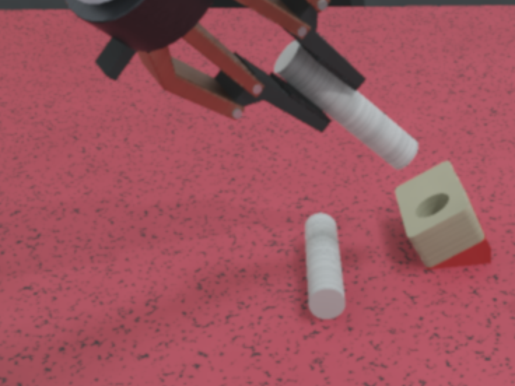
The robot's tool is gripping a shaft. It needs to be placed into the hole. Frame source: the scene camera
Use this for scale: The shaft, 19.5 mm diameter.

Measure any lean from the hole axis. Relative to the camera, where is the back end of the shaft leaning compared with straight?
Toward the camera

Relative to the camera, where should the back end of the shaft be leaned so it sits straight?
Away from the camera

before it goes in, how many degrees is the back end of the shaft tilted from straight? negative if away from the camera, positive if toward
+5°

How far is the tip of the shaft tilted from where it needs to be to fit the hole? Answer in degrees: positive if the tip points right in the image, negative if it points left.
+19°
